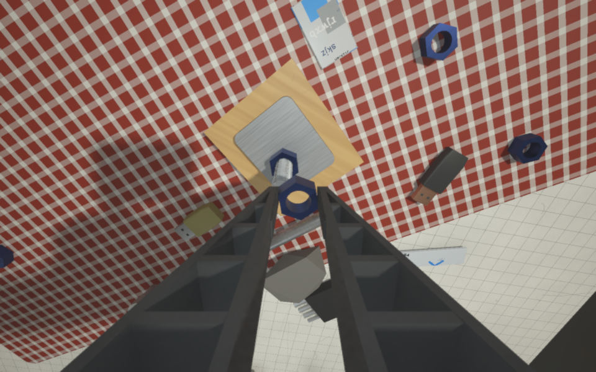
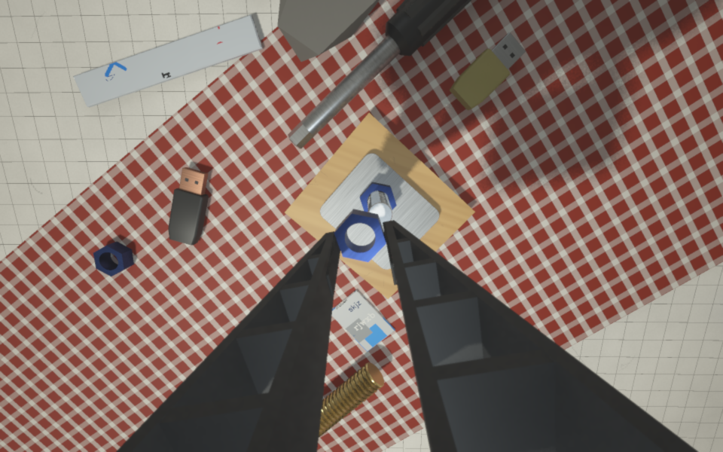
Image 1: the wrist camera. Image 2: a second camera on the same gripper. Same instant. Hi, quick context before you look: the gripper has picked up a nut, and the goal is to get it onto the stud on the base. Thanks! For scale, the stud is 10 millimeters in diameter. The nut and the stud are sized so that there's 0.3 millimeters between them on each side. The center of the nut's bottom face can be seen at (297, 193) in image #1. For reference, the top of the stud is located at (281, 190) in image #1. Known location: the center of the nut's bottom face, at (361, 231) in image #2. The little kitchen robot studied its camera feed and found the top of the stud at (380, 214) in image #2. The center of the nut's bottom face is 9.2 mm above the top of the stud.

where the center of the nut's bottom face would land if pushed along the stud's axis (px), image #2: (361, 226)
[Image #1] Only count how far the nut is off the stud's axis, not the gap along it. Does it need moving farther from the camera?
Yes.
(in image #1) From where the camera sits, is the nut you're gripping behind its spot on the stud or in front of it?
In front
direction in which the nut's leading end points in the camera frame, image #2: [0.05, -0.24, 0.97]
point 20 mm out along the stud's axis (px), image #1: (278, 211)
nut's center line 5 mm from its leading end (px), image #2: (360, 235)
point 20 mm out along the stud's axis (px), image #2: (382, 226)
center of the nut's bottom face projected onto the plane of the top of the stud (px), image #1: (297, 184)
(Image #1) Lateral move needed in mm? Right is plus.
-7.8 mm
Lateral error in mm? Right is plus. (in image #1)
7.8 mm
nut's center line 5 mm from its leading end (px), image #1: (298, 198)
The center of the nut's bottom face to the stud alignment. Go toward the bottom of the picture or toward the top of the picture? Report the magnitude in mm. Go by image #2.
4.7 mm up
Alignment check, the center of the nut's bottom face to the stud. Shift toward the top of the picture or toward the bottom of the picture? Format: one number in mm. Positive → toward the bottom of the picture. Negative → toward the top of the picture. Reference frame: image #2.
-4.7
